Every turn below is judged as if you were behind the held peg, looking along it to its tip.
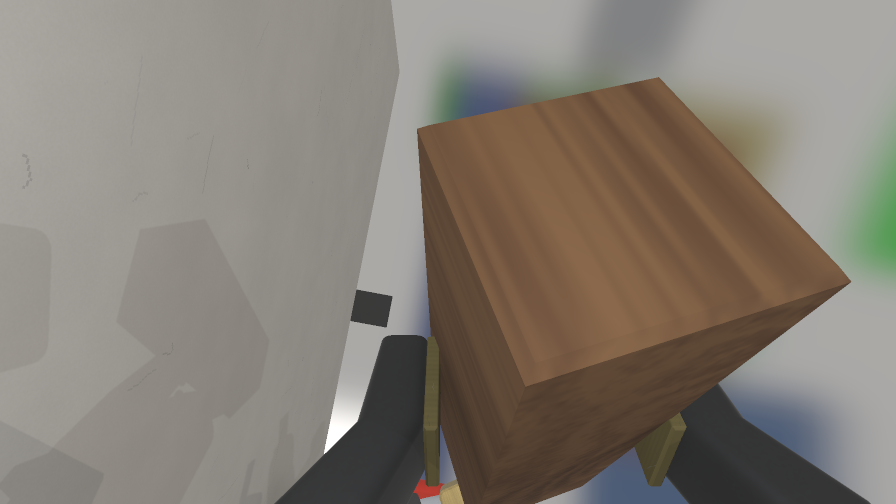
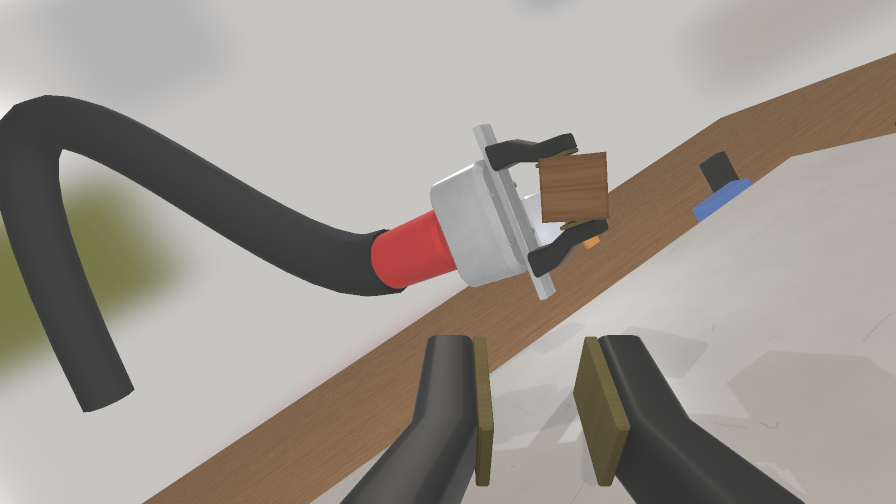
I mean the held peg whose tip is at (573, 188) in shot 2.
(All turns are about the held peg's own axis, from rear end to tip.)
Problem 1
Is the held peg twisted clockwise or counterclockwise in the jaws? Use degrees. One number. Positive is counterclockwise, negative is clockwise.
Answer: 18
